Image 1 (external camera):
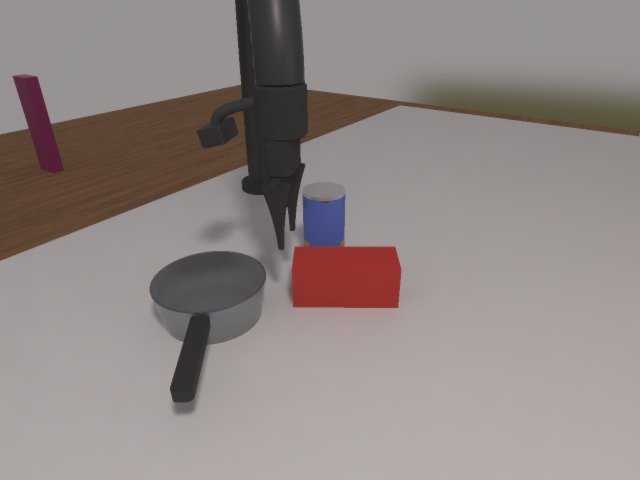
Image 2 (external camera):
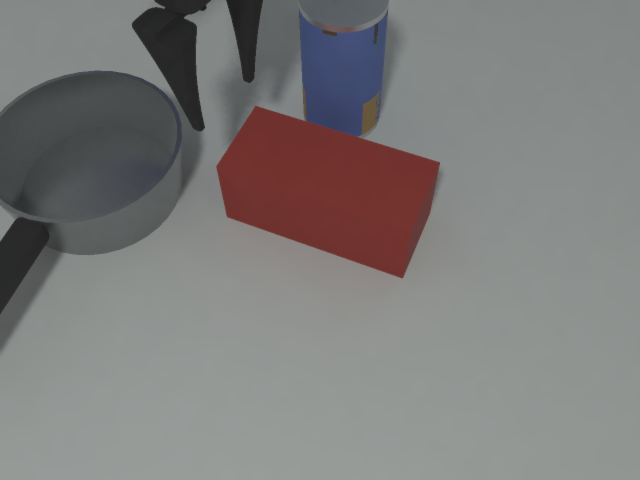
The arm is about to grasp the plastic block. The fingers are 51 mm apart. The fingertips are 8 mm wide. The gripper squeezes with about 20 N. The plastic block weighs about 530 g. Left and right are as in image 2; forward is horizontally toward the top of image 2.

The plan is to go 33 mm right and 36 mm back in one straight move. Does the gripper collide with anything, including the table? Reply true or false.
false
